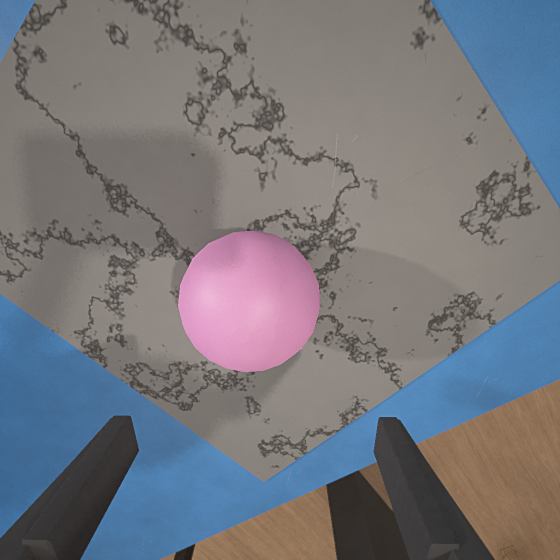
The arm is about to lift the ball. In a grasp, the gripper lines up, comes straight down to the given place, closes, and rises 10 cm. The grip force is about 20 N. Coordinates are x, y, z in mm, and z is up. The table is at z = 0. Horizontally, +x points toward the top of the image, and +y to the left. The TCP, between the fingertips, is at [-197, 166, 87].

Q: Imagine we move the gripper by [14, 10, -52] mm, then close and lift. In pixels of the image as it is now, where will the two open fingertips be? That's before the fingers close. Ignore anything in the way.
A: [162, 326] and [326, 327]

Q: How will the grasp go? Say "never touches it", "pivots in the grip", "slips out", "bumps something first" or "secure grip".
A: secure grip
